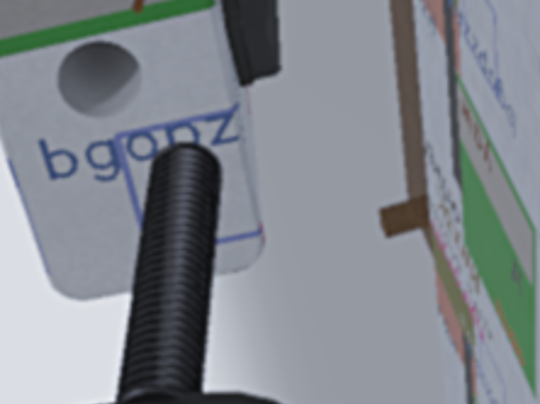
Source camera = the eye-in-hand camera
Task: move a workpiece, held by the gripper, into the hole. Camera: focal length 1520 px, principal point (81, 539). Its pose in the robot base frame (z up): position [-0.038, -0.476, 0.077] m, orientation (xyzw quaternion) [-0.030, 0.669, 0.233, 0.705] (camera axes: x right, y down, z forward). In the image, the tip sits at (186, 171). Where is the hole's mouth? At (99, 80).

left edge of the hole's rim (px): (56, 81)
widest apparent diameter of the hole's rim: 86 px
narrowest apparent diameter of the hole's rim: 77 px
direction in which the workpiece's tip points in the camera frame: [0.12, -0.74, 0.66]
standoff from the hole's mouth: 11.6 mm
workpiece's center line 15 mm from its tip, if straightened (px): (192, 291)
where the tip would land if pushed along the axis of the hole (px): (182, 91)

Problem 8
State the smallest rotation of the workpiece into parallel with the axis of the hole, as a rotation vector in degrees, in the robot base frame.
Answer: [-2, -5, -1]

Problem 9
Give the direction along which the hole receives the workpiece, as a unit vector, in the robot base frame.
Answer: [0.90, -0.41, -0.14]

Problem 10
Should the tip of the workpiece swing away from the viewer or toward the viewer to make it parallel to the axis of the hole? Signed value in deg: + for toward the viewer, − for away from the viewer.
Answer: 0

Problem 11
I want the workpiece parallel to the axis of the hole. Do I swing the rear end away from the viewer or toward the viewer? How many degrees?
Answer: 0°

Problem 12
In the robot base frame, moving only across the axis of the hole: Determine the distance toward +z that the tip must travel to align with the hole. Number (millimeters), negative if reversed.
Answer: 6.3

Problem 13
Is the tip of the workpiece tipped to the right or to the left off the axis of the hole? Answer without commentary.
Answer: right

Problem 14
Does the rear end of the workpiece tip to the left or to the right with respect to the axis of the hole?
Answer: left

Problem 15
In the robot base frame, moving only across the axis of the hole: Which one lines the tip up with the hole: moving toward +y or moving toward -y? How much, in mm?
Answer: -y, 2.9 mm

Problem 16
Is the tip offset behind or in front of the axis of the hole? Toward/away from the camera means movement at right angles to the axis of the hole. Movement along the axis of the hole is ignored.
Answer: behind

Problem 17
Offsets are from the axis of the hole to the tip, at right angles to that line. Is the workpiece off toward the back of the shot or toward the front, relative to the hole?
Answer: Toward the back
